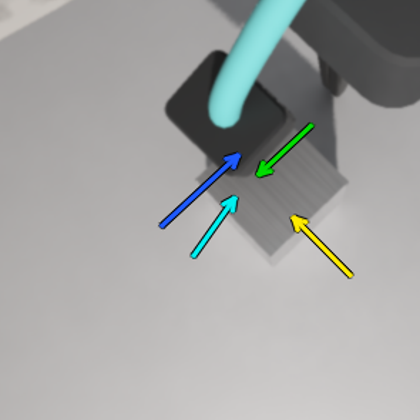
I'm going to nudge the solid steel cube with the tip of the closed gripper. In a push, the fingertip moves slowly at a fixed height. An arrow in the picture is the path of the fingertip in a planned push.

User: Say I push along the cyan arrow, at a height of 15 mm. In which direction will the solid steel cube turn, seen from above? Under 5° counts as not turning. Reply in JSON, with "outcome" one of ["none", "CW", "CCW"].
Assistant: {"outcome": "CW"}
